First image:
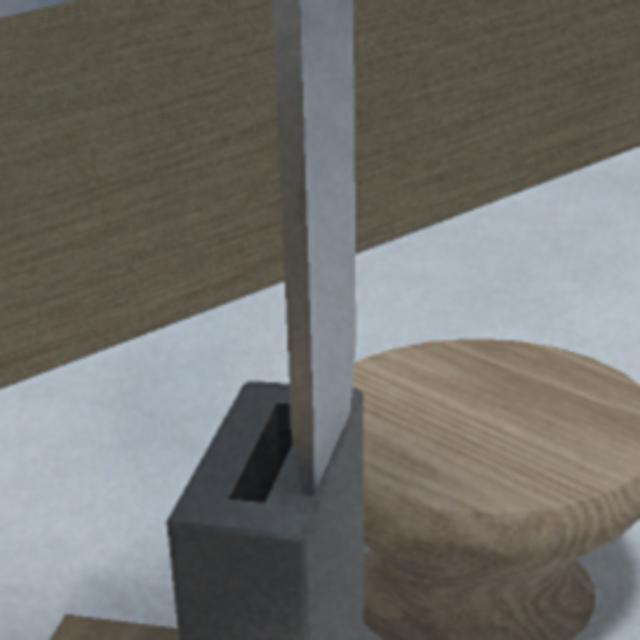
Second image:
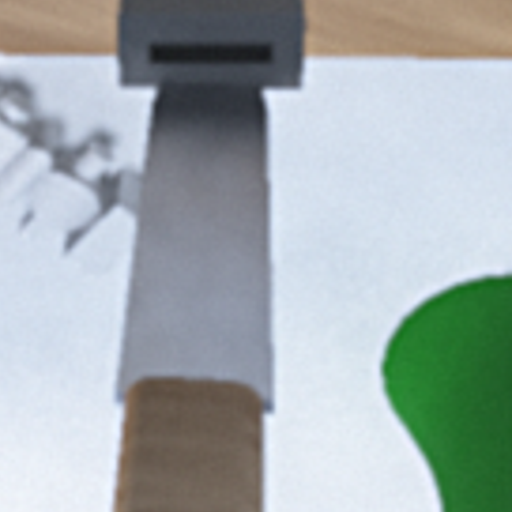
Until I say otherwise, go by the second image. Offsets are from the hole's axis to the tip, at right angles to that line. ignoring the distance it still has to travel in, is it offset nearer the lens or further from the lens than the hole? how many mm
further from the lens, 5.8 mm

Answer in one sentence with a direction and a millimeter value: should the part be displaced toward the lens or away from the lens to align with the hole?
It should be displaced 5.8 mm toward the lens.
